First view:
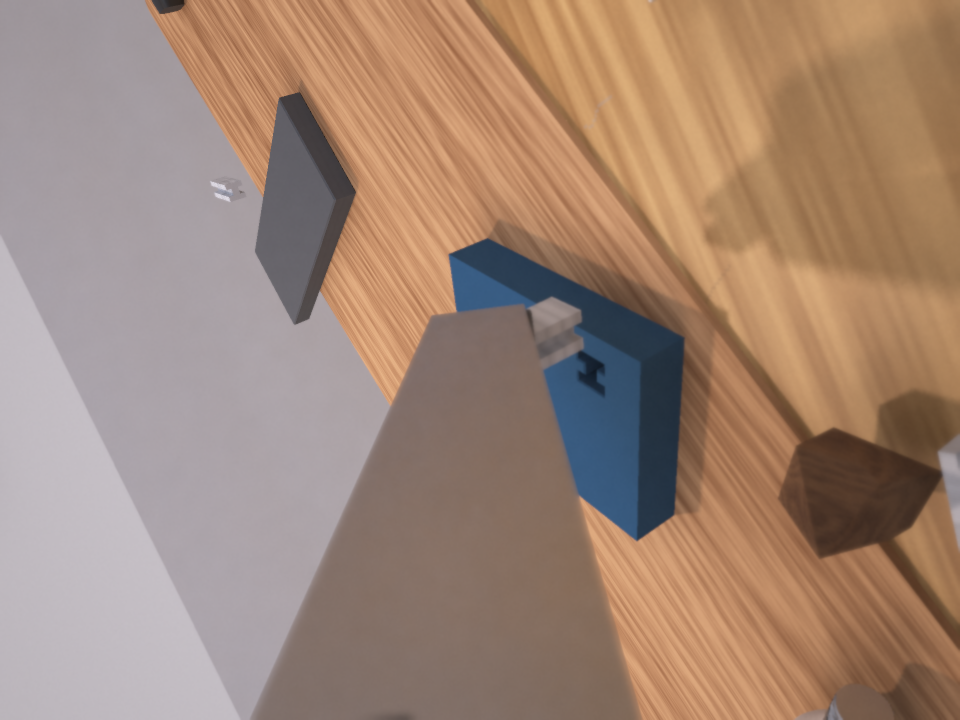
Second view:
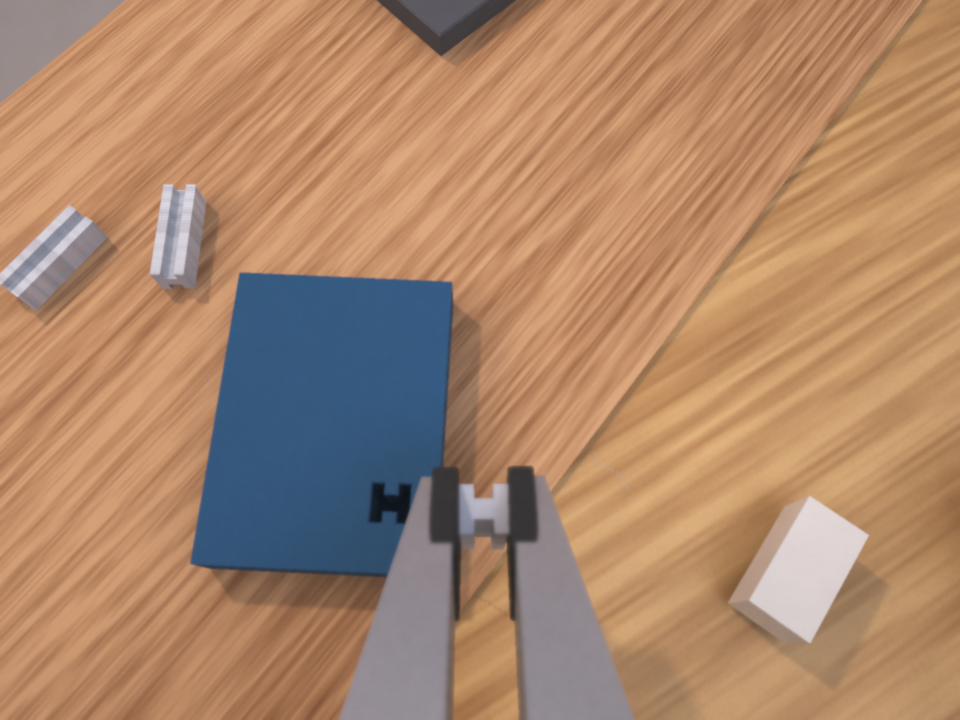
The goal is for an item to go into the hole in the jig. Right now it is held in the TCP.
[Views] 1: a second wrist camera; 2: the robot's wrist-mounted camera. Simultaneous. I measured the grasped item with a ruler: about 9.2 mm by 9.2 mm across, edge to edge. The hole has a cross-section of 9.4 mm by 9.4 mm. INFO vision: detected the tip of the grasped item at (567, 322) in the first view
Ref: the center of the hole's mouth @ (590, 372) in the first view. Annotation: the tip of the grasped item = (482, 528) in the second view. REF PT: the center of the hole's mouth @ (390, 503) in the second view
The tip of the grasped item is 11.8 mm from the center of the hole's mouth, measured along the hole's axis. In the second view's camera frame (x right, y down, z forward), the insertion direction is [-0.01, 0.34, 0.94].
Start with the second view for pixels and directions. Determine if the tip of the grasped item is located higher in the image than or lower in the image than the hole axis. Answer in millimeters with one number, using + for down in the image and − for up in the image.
+7.5
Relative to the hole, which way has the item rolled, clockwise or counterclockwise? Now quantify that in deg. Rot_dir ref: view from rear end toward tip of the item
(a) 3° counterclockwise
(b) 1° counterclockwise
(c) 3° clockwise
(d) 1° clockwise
a
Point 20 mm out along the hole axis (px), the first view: (525, 408)
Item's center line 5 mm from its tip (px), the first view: (549, 331)
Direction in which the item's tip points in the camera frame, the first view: [0.81, -0.40, 0.44]
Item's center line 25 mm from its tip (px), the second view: (483, 511)
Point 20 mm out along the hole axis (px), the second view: (380, 488)
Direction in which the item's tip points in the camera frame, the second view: [-0.01, 0.34, 0.94]
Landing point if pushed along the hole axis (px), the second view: (482, 534)
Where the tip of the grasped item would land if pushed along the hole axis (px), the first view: (608, 302)
